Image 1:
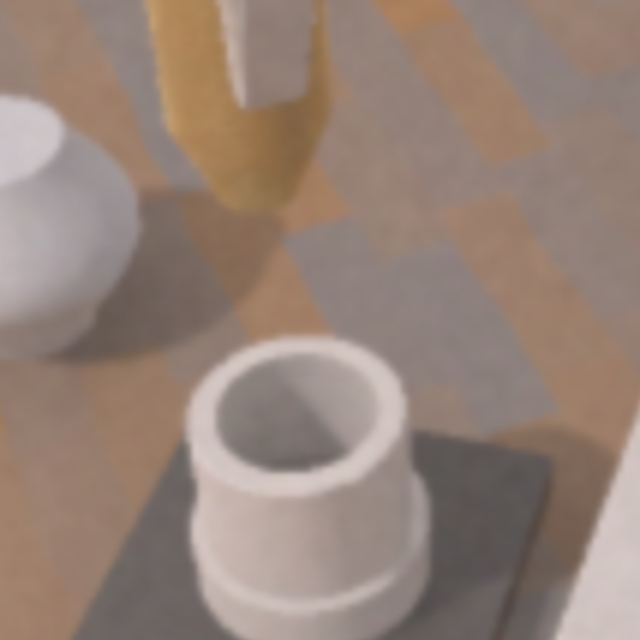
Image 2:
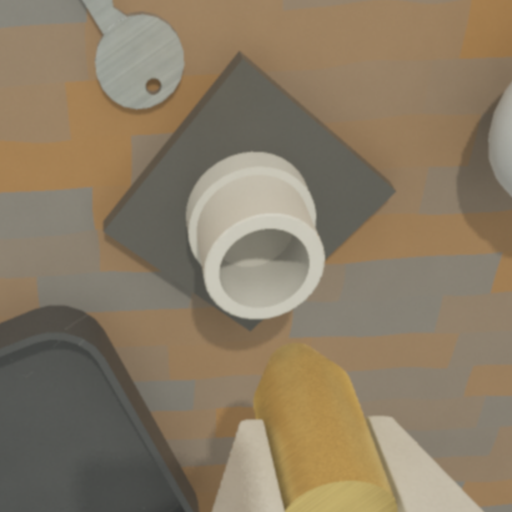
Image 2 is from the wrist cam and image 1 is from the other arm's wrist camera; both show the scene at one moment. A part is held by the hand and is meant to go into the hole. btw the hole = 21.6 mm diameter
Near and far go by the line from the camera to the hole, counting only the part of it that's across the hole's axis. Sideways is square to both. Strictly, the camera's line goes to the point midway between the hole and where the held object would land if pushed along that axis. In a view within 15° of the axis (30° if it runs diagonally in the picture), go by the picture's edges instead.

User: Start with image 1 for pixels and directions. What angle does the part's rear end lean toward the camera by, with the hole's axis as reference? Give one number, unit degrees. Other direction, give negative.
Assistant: 0

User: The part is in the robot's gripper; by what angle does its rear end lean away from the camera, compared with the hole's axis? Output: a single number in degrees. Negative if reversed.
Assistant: 0

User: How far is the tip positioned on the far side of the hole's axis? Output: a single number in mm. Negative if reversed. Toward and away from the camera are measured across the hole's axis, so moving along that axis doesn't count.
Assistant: -0.5

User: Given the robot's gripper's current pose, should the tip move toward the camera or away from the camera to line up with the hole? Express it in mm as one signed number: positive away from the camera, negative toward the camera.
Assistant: 0.5
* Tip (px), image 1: (258, 186)
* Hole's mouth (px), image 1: (296, 411)
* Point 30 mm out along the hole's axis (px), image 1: (274, 237)
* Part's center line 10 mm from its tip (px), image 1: (250, 118)
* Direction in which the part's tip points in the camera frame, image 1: [0.02, 0.75, 0.66]
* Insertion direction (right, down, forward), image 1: [0.03, 0.74, 0.67]
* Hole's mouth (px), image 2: (264, 269)
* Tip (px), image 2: (292, 362)
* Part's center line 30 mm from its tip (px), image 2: (322, 466)
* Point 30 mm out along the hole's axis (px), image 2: (285, 342)
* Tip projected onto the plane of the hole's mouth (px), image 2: (263, 265)
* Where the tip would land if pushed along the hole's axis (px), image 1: (289, 415)
